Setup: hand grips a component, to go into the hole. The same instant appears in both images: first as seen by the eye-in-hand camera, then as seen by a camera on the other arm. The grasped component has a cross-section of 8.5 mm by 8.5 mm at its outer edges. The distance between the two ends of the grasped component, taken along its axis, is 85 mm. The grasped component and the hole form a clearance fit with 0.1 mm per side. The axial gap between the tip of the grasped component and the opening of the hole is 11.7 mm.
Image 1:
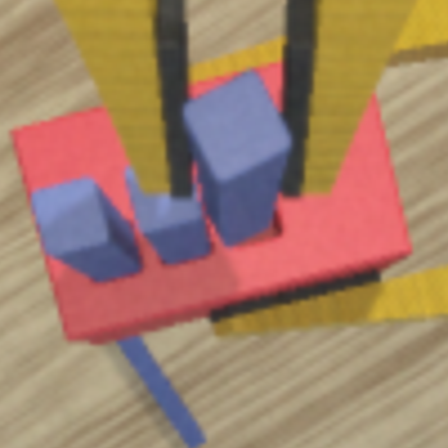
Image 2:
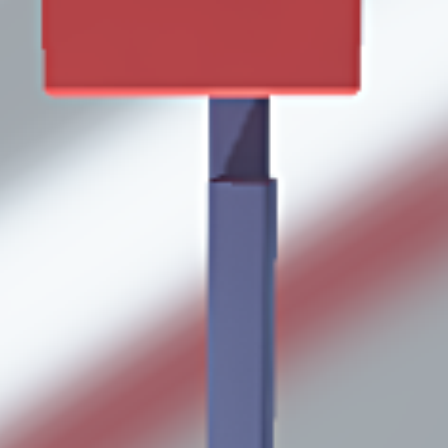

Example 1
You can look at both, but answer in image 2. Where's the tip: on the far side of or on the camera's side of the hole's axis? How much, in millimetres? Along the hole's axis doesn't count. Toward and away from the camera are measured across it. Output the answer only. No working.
3 mm to the far side
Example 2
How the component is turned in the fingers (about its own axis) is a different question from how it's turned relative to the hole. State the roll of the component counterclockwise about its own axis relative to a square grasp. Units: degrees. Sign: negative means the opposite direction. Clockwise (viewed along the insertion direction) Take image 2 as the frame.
27
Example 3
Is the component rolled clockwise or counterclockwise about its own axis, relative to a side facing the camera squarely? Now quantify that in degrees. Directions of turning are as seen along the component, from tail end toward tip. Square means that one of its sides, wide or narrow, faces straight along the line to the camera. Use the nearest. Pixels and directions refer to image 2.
Hard to tell from this view: probably between 0 degrees and 29 degrees counterclockwise. A closer look or another angle would help.
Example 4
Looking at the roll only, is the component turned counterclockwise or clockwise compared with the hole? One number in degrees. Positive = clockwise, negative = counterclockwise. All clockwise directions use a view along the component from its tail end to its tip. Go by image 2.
-13
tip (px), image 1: (237, 214)
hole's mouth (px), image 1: (251, 216)
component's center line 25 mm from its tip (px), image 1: (237, 196)
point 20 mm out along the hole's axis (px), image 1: (253, 202)
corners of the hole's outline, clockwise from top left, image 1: (219, 196), (270, 183), (283, 235), (232, 248)
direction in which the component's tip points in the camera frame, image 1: [-0.03, -0.13, 0.99]
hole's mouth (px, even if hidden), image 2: (242, 92)
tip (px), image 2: (242, 178)
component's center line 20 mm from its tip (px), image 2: (242, 320)
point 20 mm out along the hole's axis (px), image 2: (241, 241)
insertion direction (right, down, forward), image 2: [0.00, -0.98, -0.19]
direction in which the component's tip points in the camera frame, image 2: [0.00, -0.98, -0.19]
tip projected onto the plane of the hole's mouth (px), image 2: (243, 92)
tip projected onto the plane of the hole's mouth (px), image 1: (237, 221)
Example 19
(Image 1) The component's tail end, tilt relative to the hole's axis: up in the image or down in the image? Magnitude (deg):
0 degrees
